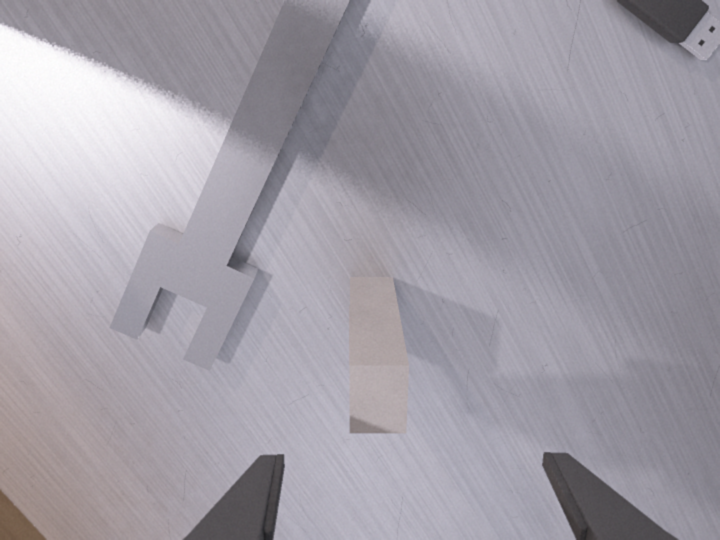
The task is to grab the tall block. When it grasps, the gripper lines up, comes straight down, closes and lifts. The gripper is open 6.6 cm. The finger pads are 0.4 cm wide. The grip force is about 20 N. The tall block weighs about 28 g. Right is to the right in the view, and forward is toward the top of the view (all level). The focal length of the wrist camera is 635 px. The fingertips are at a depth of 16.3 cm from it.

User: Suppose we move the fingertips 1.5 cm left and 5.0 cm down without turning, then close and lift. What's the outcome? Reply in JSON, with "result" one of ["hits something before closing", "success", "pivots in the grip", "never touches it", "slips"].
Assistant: {"result": "success"}

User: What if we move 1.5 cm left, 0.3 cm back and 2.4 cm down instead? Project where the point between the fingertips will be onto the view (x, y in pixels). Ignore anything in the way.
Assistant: (354, 417)

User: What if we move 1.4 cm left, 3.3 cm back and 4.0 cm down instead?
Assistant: (359, 471)
